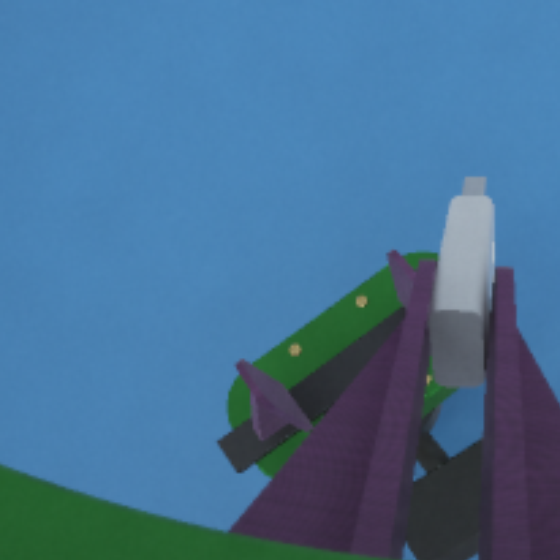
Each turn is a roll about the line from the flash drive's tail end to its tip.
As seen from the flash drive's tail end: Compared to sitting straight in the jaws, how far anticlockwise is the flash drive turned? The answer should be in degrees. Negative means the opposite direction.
+7
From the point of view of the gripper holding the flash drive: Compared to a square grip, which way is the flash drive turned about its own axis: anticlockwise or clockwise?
anticlockwise
